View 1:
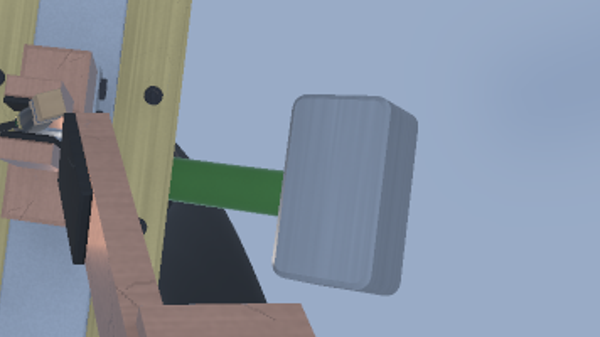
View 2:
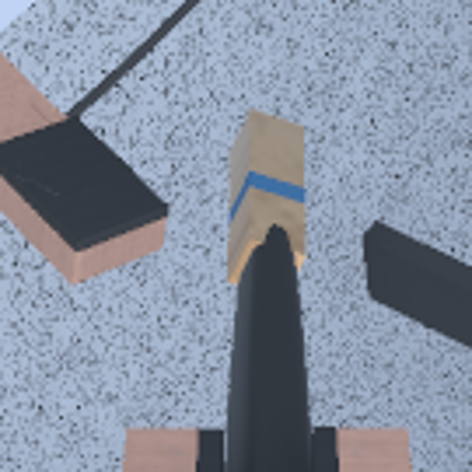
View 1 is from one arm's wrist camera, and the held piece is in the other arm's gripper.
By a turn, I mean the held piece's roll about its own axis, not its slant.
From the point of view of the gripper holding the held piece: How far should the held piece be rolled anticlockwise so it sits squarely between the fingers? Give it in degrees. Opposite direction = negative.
22
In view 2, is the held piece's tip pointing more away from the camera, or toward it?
Away
